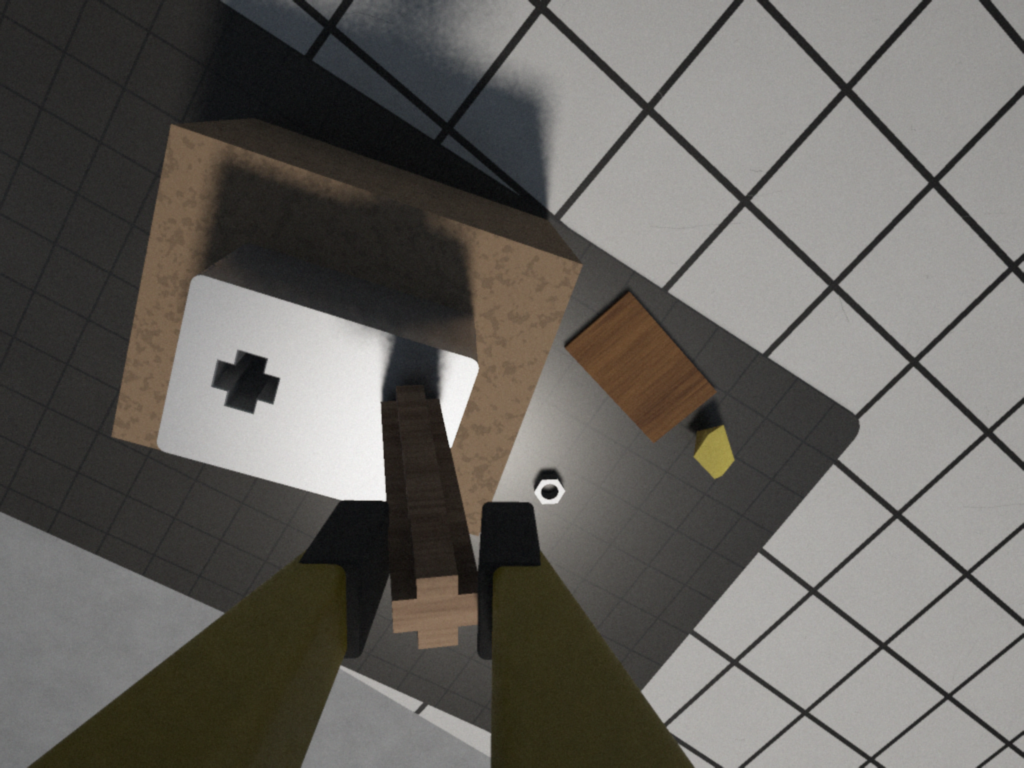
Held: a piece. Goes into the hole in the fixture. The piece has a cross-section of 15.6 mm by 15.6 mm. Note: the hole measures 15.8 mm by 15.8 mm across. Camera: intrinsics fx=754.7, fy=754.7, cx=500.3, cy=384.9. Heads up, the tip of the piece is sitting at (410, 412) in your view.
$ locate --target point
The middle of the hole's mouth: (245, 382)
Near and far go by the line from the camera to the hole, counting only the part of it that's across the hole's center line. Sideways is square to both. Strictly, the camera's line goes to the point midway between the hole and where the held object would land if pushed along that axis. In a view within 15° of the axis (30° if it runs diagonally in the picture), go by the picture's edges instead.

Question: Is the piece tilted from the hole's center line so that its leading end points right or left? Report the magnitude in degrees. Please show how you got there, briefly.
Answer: Leading end at (410, 412)
50 mm back along its center line: (425, 520)
If it were straight, that would be at (396, 505)
The difference has a component of 33.4 px right
At about 4.81 px/mm, that's 33.4 / 4.81 = 6.9 mm
Its back end leans asin(6.9 / 50) = 8° that way, so its leading end points left
Final answer: Left, 8°
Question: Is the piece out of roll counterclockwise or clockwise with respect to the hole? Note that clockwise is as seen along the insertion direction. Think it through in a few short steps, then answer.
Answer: Across its leading end, its midline runs from (380, 413) to (439, 410)
Matched to the hole, that would run from (381, 405) to (438, 418)
So it's rolled about 18° counterclockwise
Final answer: Counterclockwise
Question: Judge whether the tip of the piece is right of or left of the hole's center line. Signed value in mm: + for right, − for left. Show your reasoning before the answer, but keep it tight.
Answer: Leading end at (410, 412), hole at (245, 382)
Gap along the axis ≈ 2.3 mm
Pushed straight in, it lands at (410, 408)
Its miss has a component of 161.8 px right
Scale that way ≈ 3.84 px/mm
Offset = 161.8 / 3.84 = 42.1 mm
Final answer: 42.1
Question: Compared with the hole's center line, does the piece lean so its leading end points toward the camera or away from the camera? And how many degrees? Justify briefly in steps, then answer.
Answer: Leading end at (410, 412)
50 mm back along its center line: (425, 520)
If it were straight, that would be at (396, 505)
The difference has a component of 4.6 px away from the camera
At about 4.36 px/mm, that's 4.6 / 4.36 = 1.1 mm
Its back end leans asin(1.1 / 50) = 1° that way, so its leading end points toward the camera
Final answer: Toward, 1°
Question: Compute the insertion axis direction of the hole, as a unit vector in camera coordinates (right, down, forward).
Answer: [-0.05, -0.35, 0.94]
